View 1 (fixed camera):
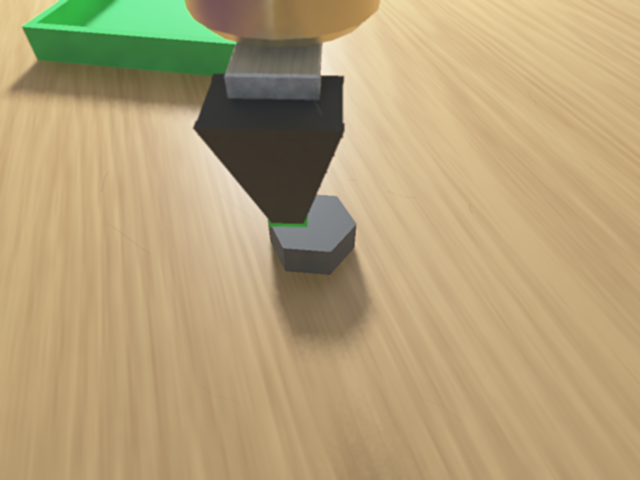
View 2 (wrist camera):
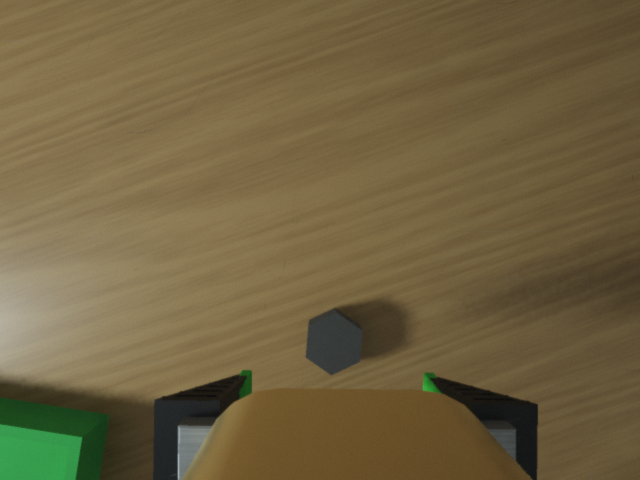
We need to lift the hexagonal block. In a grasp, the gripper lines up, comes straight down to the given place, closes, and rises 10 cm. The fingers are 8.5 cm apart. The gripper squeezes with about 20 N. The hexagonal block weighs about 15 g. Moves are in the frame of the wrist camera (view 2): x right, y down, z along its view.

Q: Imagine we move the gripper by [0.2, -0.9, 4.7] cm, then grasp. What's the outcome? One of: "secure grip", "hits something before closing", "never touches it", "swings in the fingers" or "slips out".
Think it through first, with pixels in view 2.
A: Open fingertips: [270, 334] and [401, 336]
Their height above the table: 1.3 cm
Way in: clear.
The fingers overlap it by 0.3 cm from their tips.
Width at the pads: 3.5 cm
Once gripped, the pads press on it head-on.
Weight: about 15 g
Center of mass: [333, 340], 0.5 cm horizontally from the middle of where it's gripped
The pads can hold that.
Answer: secure grip
